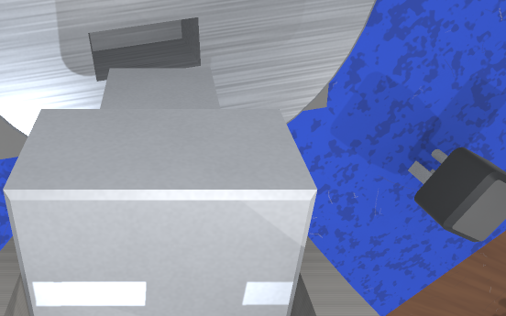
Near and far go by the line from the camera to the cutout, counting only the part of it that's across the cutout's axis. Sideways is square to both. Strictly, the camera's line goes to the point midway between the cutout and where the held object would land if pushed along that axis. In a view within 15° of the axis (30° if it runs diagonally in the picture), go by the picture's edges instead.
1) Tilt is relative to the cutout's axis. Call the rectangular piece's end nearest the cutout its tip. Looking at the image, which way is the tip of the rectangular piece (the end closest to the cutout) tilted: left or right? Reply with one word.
right

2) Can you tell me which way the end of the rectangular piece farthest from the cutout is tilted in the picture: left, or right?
Left

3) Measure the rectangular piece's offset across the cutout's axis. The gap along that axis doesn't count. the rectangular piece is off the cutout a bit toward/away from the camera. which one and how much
away, 10 mm

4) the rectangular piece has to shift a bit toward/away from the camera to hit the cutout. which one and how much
toward, 10 mm

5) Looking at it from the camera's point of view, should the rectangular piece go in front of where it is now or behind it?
front

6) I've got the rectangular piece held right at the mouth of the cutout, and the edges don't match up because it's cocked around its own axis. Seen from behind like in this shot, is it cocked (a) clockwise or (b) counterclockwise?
a
